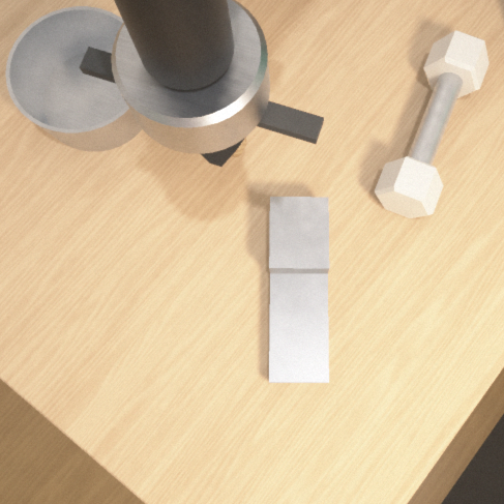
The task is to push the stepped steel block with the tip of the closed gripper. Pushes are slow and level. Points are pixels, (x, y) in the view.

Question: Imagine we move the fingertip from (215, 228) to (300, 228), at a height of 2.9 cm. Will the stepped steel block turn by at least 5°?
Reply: Yes.
